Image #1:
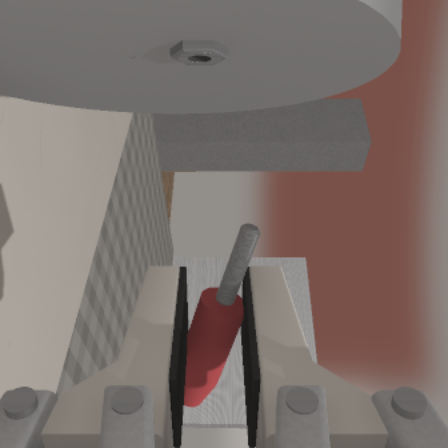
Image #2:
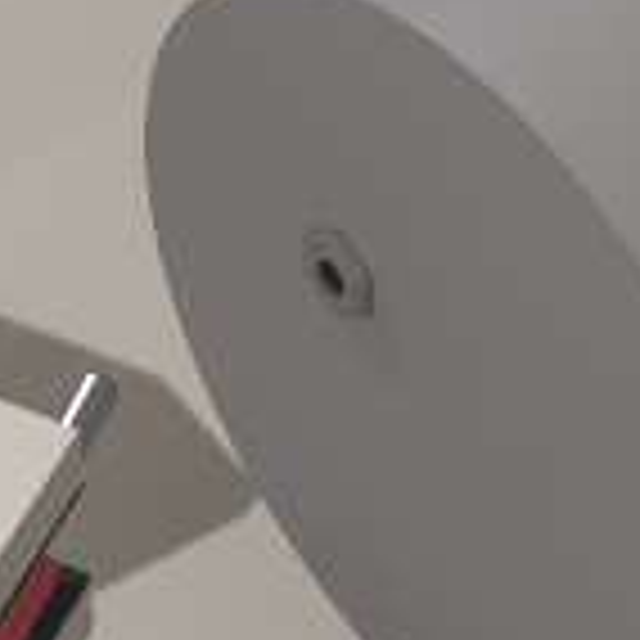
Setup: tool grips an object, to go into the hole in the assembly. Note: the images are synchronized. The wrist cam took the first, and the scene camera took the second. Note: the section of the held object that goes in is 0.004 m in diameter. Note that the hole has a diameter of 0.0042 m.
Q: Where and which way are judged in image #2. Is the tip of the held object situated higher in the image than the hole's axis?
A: yes

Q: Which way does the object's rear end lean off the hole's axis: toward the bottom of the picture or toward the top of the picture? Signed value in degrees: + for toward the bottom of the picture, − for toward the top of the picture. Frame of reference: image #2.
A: +29

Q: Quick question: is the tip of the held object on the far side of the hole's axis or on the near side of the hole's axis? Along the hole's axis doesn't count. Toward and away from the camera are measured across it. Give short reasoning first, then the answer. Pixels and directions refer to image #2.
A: Image #2: tip at (103, 379), hole at (331, 278)
Image #1: tip at (251, 227), hole at (199, 58)
Let g be the gap along the axis, d the offset away from image #2's camera, and s the offset downward in image #2
s ≈ -2.7 mm
In image #2 it looks 22.3 mm out along the axis: 0.9 g + 0.45 d = 22.3
In image #1 it looks 9.9 mm across the axis (right is positive): -0.82 d - 0.57 s = 9.9
Solving: g = 29.9 mm, d = -10.2 mm
Answer: near side
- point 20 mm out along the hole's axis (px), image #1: (199, 173)
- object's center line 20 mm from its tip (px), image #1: (221, 309)
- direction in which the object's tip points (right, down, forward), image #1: [0.28, -0.84, -0.47]
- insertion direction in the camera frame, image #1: [0.00, -1.00, -0.09]
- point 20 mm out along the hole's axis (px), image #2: (167, 375)
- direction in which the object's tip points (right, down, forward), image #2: [0.43, -0.83, 0.36]
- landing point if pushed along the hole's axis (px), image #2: (358, 229)
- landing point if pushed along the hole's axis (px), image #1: (252, 65)
